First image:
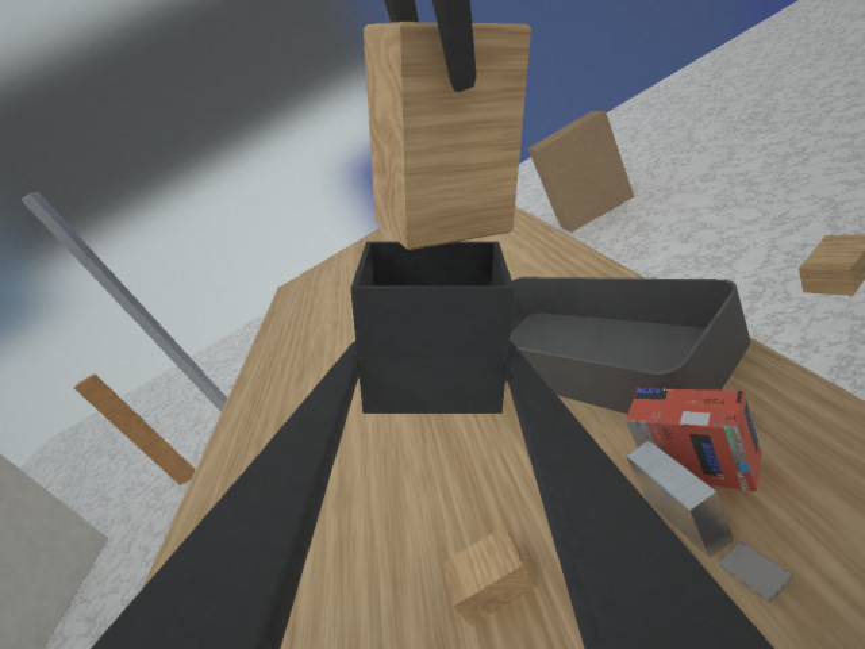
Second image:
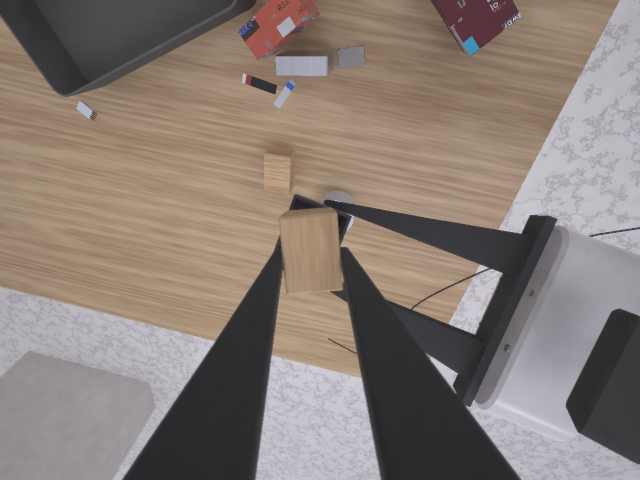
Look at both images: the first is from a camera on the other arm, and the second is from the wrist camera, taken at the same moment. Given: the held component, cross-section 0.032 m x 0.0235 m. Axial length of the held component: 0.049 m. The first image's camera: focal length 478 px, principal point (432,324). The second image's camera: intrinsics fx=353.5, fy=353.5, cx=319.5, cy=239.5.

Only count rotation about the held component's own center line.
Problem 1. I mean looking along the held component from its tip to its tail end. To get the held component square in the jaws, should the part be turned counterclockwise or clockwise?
counterclockwise

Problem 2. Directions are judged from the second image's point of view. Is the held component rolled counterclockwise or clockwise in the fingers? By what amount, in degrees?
counterclockwise, 3°

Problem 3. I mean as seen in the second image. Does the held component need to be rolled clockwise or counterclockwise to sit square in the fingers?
clockwise
